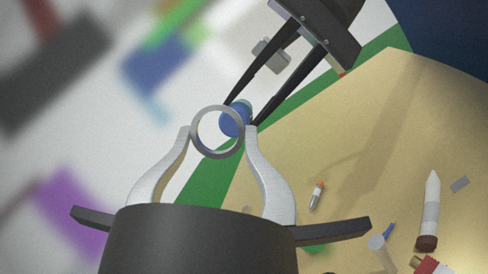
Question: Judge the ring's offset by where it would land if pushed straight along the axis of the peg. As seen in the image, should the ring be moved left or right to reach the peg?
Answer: Right
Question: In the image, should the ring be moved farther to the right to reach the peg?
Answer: Yes
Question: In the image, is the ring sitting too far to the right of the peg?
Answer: No
